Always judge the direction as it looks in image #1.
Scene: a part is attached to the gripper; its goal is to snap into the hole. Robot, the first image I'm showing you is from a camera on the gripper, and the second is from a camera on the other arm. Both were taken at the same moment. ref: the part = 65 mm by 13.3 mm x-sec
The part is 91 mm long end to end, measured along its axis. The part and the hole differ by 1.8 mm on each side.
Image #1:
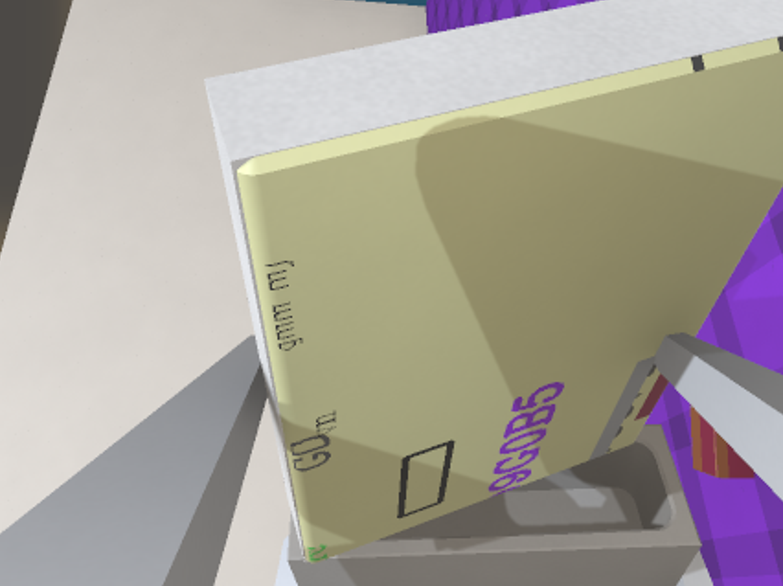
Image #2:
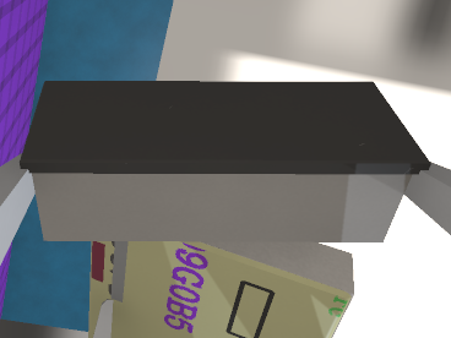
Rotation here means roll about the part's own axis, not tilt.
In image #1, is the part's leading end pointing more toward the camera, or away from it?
Away
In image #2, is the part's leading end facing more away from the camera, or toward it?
Toward
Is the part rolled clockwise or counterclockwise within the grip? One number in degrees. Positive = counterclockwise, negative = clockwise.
+19
